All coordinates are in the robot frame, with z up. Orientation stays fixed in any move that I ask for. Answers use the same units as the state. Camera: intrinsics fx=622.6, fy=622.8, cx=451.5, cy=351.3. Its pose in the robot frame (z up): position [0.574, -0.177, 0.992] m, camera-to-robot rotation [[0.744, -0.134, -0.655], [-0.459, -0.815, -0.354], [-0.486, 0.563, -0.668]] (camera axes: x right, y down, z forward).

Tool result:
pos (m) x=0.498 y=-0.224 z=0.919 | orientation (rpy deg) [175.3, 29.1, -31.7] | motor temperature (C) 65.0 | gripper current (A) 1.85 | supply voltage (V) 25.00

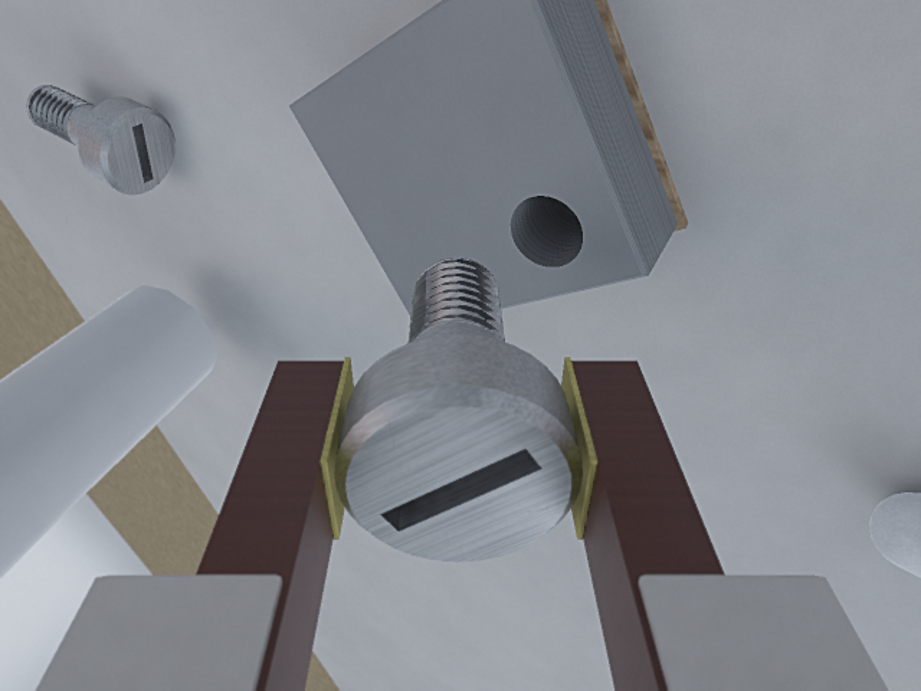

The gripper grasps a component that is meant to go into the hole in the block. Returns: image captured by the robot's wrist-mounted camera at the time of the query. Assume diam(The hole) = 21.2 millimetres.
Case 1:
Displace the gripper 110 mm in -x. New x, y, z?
x=0.388 y=-0.224 z=0.919
